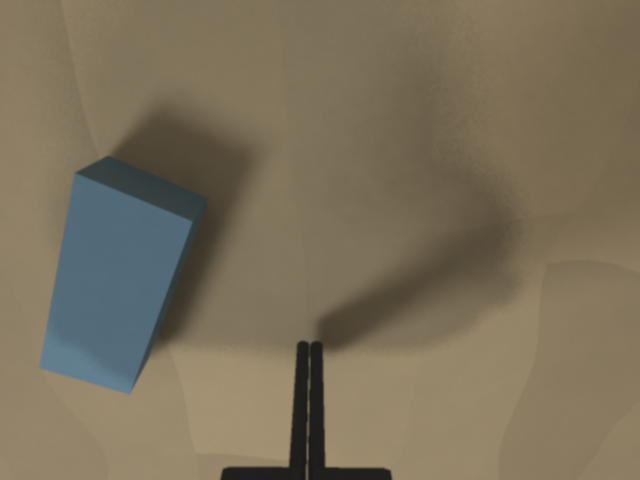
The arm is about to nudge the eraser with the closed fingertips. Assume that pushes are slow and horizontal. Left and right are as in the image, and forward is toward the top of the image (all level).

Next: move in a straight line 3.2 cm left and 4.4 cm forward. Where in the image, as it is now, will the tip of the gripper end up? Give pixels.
[162, 214]

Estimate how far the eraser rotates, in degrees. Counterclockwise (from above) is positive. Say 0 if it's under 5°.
19

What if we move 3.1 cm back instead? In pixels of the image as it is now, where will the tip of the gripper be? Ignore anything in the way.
[310, 427]

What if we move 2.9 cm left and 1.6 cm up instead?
[188, 407]

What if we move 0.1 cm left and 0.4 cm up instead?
[304, 369]
